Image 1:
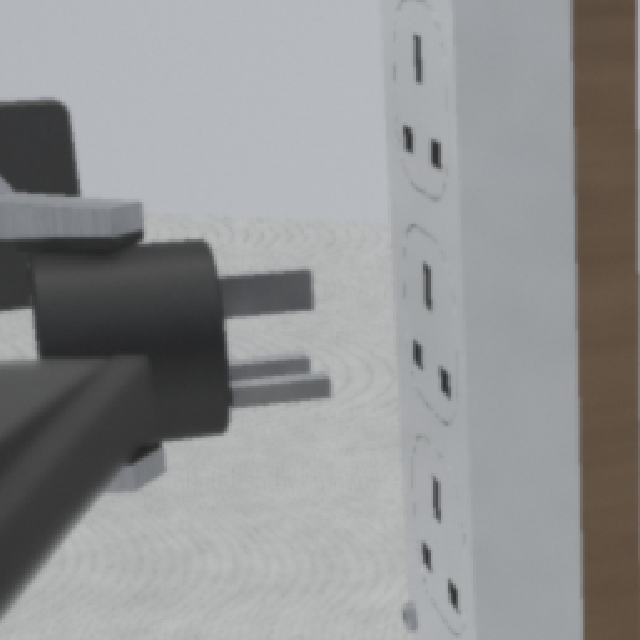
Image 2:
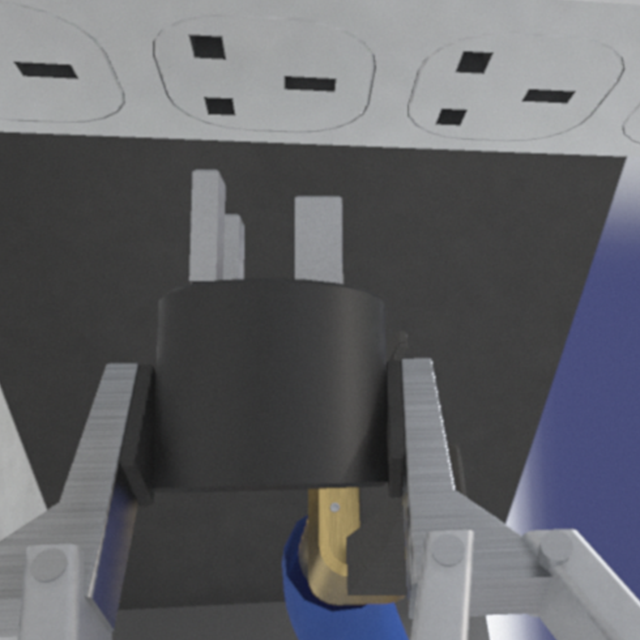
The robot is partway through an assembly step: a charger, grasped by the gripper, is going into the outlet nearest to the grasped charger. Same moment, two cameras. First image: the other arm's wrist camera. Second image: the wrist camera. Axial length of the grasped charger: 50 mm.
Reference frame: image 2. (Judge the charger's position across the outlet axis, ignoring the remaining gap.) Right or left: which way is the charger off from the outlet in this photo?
It's off to the right.
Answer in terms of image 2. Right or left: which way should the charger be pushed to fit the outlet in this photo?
It should be pushed to the left.
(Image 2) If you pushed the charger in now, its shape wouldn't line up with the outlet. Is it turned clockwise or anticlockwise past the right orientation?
It's turned anticlockwise past it.
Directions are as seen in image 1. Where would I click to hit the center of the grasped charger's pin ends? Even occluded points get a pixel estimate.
x=315, y=326
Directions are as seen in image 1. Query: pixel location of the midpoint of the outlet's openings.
x=429, y=323
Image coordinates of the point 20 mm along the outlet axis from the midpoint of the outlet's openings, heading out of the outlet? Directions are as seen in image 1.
x=328, y=333
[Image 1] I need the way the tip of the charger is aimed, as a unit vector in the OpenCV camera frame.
[0.91, -0.10, 0.41]
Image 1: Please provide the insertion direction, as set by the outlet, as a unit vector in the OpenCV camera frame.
[0.91, -0.10, 0.41]
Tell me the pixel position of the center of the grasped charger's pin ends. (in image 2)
x=276, y=199
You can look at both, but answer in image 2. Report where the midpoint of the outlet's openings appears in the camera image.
x=268, y=81
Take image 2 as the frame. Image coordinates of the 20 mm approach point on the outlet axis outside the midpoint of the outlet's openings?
x=267, y=186
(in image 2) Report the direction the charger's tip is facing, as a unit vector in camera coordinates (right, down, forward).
[-0.03, -0.98, 0.19]
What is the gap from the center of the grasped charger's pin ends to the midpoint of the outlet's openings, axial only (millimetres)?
22.4 mm
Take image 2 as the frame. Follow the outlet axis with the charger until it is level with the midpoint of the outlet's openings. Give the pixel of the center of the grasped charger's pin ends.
x=277, y=81
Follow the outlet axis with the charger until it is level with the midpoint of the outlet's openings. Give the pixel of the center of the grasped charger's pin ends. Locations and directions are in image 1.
x=428, y=315
